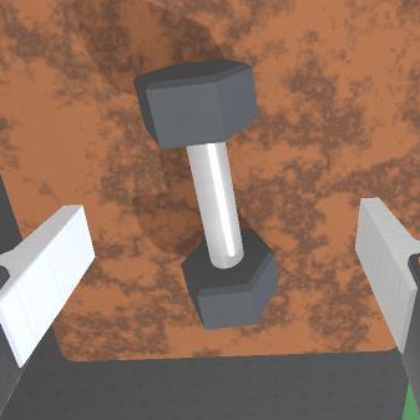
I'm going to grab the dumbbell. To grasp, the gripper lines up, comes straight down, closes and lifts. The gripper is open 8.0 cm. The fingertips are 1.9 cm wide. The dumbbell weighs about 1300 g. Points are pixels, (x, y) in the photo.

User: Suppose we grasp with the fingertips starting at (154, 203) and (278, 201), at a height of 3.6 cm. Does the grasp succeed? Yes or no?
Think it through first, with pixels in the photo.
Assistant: Way in: clear.
The fingers overlap it by 0.6 cm from their tips.
They meet a corner or a slope.
That's too steep for friction to hold.
Answer: No
